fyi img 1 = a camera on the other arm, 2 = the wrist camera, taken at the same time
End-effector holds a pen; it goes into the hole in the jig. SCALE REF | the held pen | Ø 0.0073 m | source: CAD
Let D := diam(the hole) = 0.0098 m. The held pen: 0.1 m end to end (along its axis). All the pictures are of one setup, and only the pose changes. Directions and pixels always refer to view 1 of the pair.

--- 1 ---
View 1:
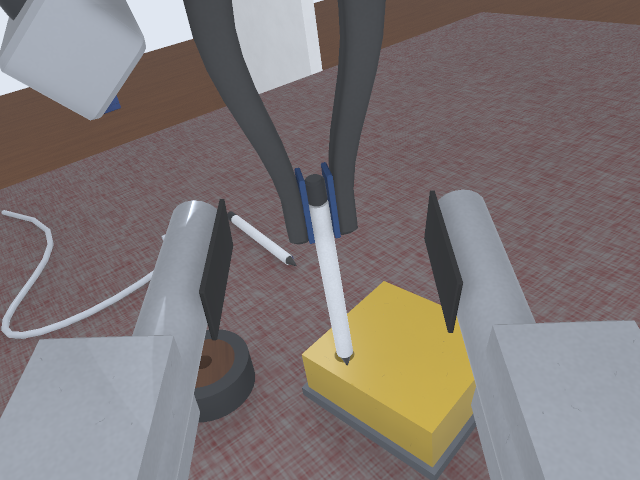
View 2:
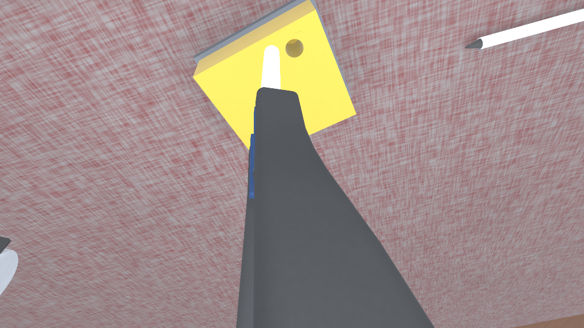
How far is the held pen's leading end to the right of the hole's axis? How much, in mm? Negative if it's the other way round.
+0.6
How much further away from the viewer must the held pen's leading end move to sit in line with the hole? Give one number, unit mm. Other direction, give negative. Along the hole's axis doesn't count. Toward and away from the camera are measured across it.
+12.5
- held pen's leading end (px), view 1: [347, 364]
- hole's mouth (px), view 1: [344, 354]
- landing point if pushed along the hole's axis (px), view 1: [348, 374]
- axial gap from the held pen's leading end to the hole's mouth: 6.3 mm

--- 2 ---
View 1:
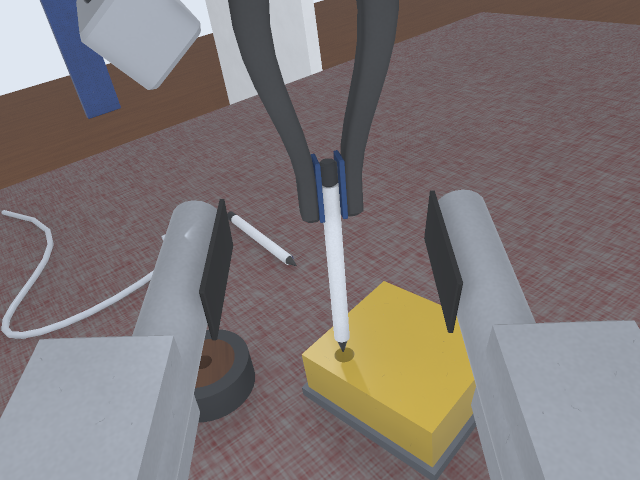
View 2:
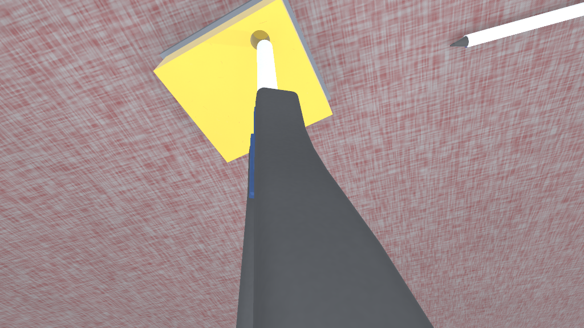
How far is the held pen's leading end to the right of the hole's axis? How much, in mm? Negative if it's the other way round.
-0.3
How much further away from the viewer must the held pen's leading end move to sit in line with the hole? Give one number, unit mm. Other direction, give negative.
-2.0
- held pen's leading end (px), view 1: [343, 351]
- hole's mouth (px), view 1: [344, 354]
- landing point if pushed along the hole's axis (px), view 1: [343, 351]
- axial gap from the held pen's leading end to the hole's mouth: 0.2 mm

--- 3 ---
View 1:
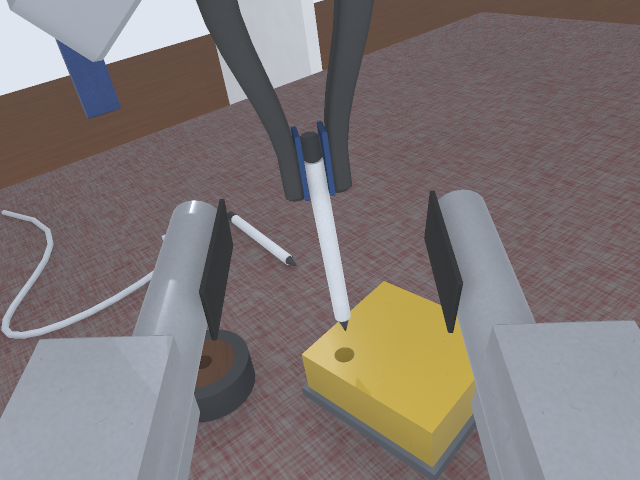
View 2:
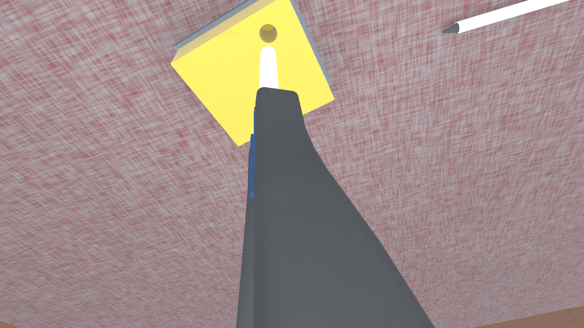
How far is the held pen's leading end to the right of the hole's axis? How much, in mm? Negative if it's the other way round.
+2.3
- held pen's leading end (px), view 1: [345, 330]
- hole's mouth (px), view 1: [344, 354]
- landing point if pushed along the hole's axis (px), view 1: [349, 354]
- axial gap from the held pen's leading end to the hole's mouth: 16.0 mm

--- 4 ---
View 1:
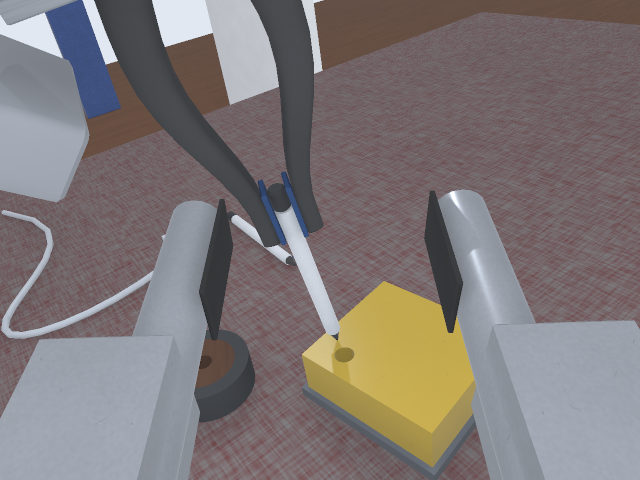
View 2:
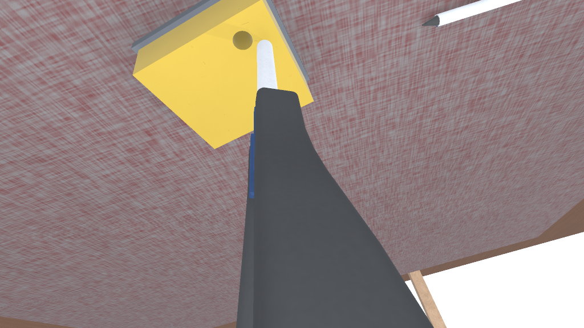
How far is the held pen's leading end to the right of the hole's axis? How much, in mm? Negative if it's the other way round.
-2.3
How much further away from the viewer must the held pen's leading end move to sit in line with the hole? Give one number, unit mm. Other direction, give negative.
-10.4
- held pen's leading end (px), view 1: [337, 339]
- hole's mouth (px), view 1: [344, 354]
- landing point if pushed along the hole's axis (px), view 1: [337, 340]
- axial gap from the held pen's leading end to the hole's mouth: 0.2 mm

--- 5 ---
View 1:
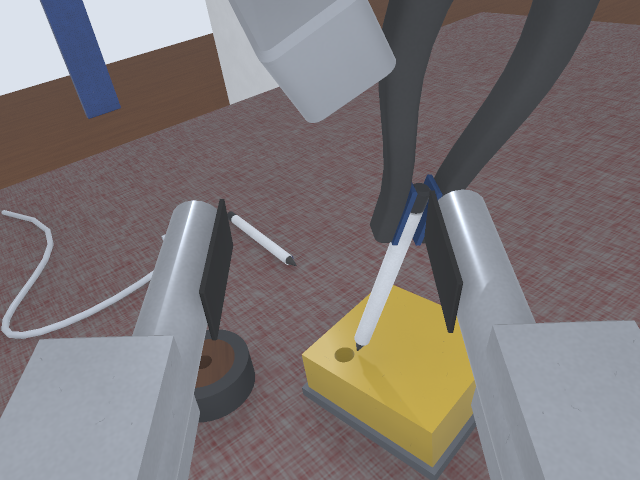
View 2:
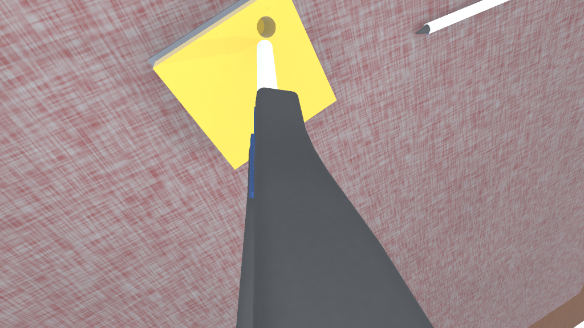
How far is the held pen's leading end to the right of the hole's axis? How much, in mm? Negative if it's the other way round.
+6.5
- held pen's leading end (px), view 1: [357, 350]
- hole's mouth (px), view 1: [344, 354]
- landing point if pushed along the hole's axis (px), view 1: [357, 353]
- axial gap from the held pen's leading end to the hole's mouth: 1.7 mm

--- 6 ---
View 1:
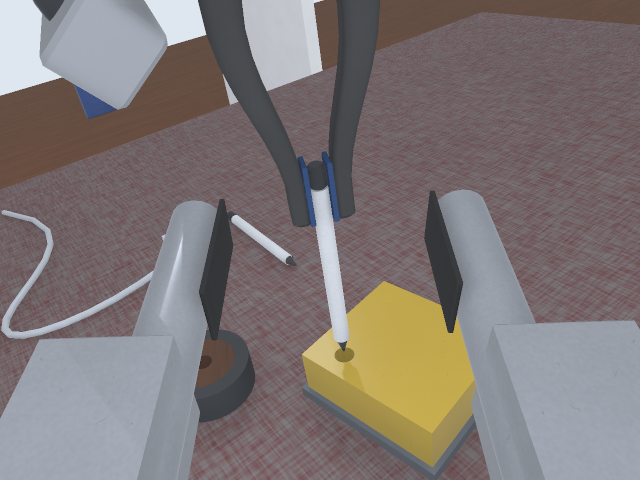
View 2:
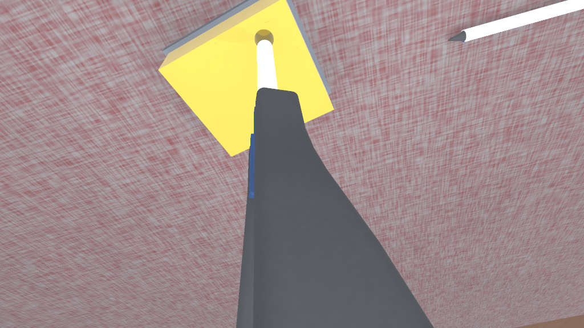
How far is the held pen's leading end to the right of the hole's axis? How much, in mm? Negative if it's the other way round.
0.0
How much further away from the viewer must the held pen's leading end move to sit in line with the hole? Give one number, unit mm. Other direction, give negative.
0.0
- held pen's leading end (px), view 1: [343, 350]
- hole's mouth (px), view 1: [344, 354]
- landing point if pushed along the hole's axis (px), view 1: [344, 354]
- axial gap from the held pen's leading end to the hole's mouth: 2.6 mm
